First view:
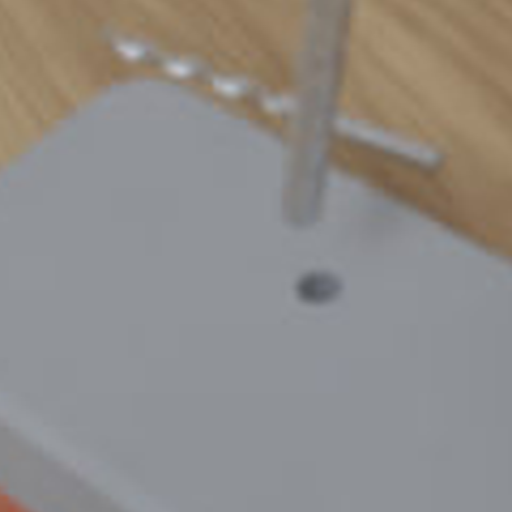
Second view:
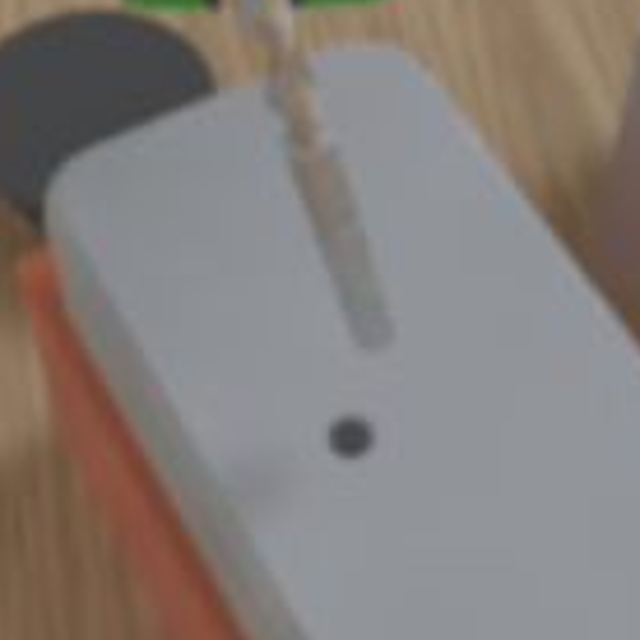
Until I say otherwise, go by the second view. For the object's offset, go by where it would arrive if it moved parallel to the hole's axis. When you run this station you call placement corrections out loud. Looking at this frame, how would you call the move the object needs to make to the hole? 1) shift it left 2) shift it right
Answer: 1
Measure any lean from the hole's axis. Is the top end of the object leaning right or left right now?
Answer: Left
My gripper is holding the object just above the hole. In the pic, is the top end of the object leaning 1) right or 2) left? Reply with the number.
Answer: 2
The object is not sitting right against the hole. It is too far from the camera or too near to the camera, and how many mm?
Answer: Too far from the camera, by 2.8 mm.
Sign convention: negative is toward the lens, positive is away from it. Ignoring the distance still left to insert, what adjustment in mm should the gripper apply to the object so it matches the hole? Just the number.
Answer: -2.8
